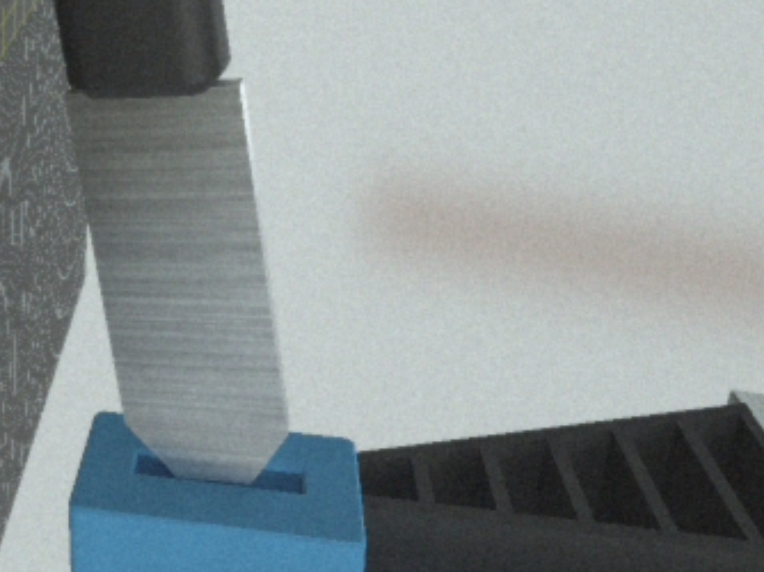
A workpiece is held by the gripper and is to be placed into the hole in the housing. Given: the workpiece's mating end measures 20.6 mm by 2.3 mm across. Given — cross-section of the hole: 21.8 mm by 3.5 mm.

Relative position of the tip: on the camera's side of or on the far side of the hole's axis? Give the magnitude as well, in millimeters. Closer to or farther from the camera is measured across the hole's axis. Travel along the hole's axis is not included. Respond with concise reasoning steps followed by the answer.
Tip at (214, 476), hole at (217, 470)
Gap along the axis ≈ 2.5 mm
Pushed straight in, it lands at (214, 493)
Its miss has a component of 23.2 px towards the camera
Scale that way ≈ 5.96 px/mm
Offset = 23.2 / 5.96 = 3.9 mm
Final answer: camera's side, 3.9 mm
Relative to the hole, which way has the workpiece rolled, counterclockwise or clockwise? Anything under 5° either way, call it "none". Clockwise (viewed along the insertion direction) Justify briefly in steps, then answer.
Across its tip, its midline runs from (177, 473) to (251, 480)
Matched to the hole, that would run from (176, 476) to (252, 476)
So it's rolled about 7° clockwise
Final answer: clockwise
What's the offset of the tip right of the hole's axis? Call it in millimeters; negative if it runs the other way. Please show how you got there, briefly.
Tip at (214, 476), hole at (217, 470)
Gap along the axis ≈ 2.5 mm
Pushed straight in, it lands at (214, 493)
Its miss has a component of 3.2 px left
Scale that way ≈ 7.8 px/mm
Offset = 3.2 / 7.8 = 0.4 mm
Final answer: -0.4
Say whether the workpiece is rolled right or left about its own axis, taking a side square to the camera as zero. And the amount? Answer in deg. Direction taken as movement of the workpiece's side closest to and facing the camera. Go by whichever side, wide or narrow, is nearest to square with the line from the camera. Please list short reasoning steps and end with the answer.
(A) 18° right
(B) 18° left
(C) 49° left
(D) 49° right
Across its tip, its midline runs from (177, 473) to (251, 480)
Square to the camera, that would run from (176, 482) to (251, 470)
So it's rolled about 18° left
Final answer: B
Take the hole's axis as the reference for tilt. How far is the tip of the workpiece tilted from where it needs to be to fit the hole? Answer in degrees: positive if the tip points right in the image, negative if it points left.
+8°
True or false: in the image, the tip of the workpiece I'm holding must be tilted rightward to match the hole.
False
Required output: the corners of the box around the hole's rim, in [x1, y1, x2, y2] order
[133, 451, 302, 491]
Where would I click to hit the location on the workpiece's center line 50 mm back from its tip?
(155, 107)
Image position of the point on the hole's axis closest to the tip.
(217, 454)
